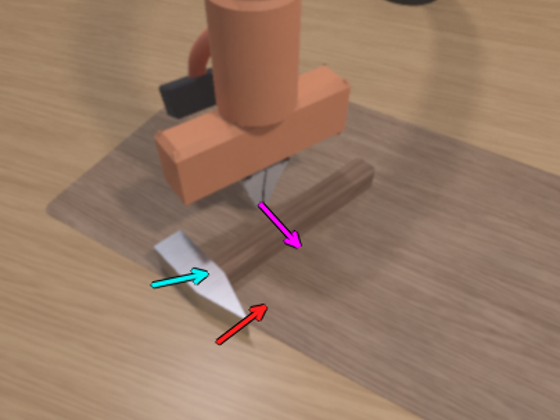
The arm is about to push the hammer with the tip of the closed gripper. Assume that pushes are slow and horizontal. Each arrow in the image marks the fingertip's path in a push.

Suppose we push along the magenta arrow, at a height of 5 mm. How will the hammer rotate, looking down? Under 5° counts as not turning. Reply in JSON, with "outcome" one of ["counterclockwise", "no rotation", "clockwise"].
{"outcome": "clockwise"}
